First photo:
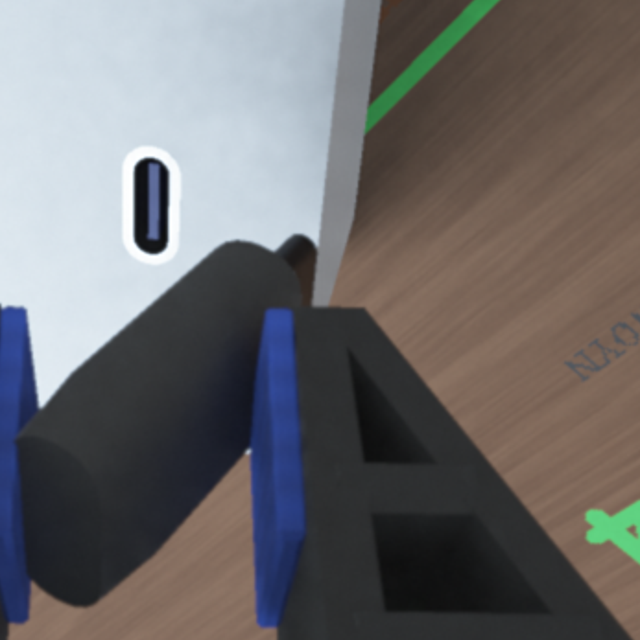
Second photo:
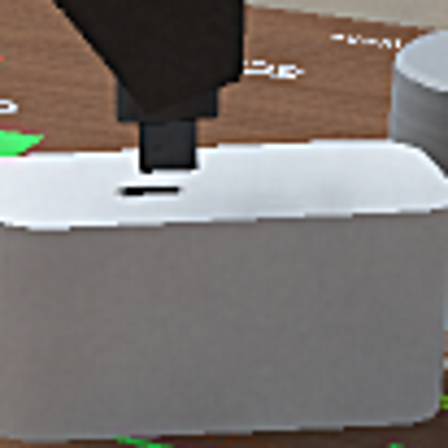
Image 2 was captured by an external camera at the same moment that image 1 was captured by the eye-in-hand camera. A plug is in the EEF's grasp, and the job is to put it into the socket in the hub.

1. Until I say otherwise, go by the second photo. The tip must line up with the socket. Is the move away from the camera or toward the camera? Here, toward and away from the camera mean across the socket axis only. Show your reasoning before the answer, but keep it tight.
The second photo: tip at (169, 171), socket at (149, 191)
The first photo: tip at (300, 282), socket at (151, 206)
Let g be the gap along the axis, d the offset away from the second photo's camera, and s the offset to the right in the second photo
s ≈ 2.6 mm
In the second photo it looks 2.7 mm out along the axis: 0.94 g + 0.33 d = 2.7
In the first photo it looks 12.0 mm across the axis (right is positive): -0.98 d - 0.21 s = 12.0
Solving: g = 7.4 mm, d = -12.8 mm
Answer: Away

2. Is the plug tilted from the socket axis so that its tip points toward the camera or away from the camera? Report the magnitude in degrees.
Toward, 17°

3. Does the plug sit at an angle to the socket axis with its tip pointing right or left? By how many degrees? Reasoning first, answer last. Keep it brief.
Tip at (169, 171)
10 mm back along its center line: (167, 98)
If it were straight, that would be at (172, 102)
The difference has a component of 5.4 px left
At about 7.39 px/mm, that's 5.4 / 7.39 = 0.7 mm
Its tail end leans asin(0.7 / 10) = 4° that way, so its tip points right
Answer: Right, 4°

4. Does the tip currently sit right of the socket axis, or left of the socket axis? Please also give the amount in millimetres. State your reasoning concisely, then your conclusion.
Tip at (169, 171), socket at (149, 191)
Gap along the axis ≈ 7.4 mm
Pushed straight in, it lands at (166, 222)
Its miss has a component of 18.9 px right
Scale that way ≈ 7.18 px/mm
Offset = 18.9 / 7.18 = 2.6 mm
Answer: Right, 2.6 mm

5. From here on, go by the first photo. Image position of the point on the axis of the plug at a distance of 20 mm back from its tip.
(151, 429)

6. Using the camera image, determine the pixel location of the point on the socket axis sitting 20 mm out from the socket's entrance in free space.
(72, 346)

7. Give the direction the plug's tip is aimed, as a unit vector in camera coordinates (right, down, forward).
[0.55, -0.51, 0.66]

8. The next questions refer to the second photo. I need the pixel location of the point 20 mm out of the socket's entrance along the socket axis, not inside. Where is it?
(155, 56)

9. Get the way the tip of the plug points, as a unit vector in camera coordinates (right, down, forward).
[0.05, 0.99, 0.15]

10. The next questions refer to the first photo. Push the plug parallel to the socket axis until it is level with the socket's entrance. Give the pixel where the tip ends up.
(316, 232)
